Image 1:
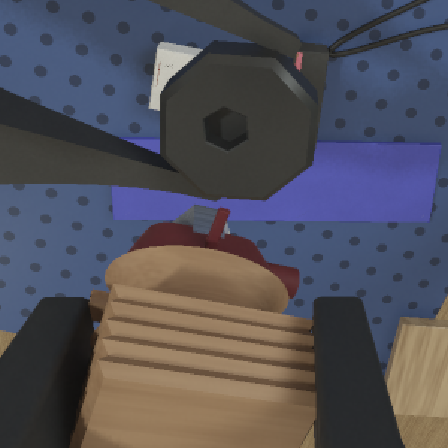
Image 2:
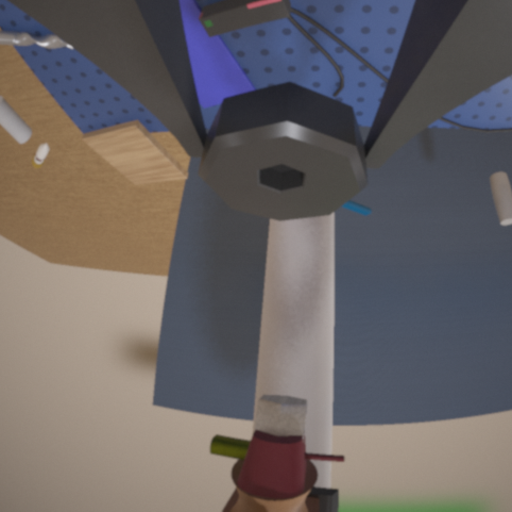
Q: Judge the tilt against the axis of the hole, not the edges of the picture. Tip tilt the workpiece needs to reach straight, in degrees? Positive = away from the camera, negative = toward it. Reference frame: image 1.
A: +5°

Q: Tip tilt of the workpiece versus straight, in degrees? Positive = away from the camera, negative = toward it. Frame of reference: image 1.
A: -5°

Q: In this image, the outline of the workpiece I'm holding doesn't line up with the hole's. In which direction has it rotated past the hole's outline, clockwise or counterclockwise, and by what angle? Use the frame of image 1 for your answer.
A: Counterclockwise, 7°.

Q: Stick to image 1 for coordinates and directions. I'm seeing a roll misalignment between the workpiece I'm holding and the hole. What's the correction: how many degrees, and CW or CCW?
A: 7° CW

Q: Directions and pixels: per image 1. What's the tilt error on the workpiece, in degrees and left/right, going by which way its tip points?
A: 8° left

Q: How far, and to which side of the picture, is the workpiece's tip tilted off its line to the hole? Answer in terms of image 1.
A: 8° to the left

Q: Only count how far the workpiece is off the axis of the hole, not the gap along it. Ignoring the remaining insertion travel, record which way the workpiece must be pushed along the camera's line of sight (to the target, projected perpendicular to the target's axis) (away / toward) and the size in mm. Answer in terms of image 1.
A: Away, 3 mm
